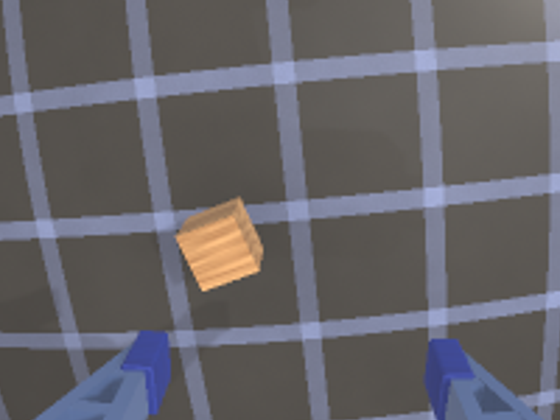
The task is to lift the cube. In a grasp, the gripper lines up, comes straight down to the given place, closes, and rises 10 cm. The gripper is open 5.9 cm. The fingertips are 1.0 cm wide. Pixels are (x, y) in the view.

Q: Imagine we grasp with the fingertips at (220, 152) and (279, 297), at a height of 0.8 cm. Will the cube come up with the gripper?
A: Yes.
